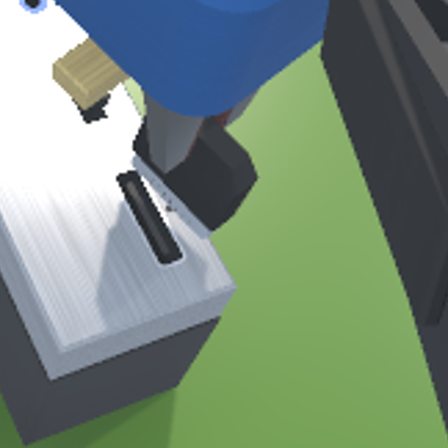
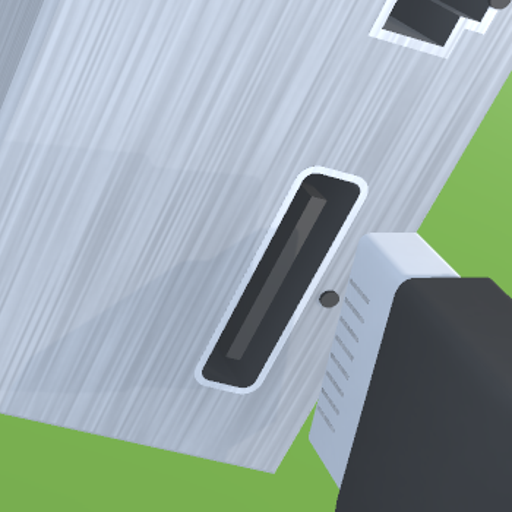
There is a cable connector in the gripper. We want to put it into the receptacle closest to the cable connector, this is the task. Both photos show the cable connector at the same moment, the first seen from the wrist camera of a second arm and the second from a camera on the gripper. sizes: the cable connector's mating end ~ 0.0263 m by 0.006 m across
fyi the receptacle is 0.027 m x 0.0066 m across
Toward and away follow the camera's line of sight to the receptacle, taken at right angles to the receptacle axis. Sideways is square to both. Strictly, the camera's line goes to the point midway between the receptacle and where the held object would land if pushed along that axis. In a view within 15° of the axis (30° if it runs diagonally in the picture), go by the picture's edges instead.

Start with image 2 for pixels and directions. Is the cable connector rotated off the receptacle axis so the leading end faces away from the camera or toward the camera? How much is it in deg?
toward, 1.1°
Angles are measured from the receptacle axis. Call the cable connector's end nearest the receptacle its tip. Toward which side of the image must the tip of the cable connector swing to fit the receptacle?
Left
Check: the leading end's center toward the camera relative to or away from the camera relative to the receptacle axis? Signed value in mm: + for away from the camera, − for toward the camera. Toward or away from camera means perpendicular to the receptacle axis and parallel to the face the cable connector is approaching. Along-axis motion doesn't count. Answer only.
+4.6
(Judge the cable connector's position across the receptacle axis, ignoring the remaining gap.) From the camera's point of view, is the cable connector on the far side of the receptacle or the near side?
The far side
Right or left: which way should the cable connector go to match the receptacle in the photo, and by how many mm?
Left, 2.9 mm
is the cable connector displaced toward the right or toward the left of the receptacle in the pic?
toward the right
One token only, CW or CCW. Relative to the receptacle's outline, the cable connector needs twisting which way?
CW
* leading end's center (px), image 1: (173, 195)
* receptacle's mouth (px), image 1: (148, 216)
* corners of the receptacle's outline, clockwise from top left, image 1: (112, 175), (135, 167), (184, 258), (161, 266)
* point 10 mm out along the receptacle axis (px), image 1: (156, 198)
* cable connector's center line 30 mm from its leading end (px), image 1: (203, 140)
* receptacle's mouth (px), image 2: (277, 285)
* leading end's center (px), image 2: (360, 341)
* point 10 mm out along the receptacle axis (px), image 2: (323, 343)
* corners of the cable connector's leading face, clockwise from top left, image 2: (359, 231), (421, 230), (361, 440), (305, 441)
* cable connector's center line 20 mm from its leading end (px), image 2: (481, 499)
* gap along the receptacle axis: 7.8 mm
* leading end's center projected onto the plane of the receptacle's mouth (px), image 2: (322, 296)
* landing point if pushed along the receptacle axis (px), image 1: (167, 209)
